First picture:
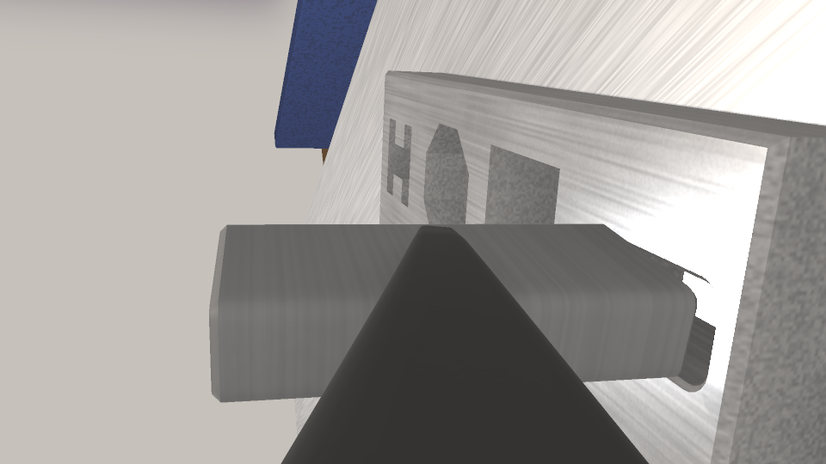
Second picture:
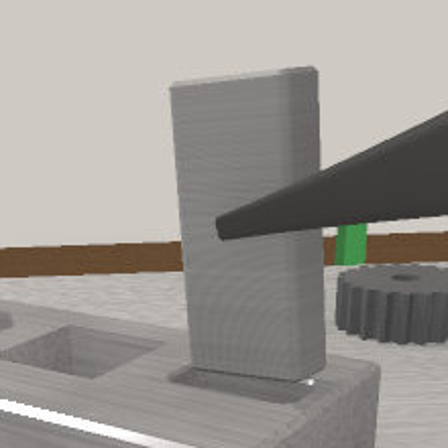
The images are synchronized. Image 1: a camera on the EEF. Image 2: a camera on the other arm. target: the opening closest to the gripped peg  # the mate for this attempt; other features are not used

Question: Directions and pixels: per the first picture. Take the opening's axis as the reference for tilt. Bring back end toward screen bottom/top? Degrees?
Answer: Toward screen bottom, 2°

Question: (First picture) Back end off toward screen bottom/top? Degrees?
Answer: Toward screen top, 2°

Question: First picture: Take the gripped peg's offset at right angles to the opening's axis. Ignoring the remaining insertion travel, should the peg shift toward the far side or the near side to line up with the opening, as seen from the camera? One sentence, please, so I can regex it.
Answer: It should shift toward the far side.

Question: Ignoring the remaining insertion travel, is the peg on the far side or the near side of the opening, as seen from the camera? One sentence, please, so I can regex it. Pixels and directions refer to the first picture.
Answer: It is on the near side.

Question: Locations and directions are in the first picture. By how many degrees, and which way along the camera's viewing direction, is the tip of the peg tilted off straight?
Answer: 5° toward the camera

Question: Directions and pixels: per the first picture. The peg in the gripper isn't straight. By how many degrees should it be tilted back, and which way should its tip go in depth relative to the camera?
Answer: 5°, tip away from the camera

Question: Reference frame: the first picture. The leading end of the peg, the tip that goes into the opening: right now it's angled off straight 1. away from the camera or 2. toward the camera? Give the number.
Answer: 2

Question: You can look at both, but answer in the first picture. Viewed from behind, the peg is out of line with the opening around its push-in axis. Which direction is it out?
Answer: Clockwise

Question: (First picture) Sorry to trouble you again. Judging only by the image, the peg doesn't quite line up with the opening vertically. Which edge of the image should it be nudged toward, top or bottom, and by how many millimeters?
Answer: Bottom, 1.9 mm
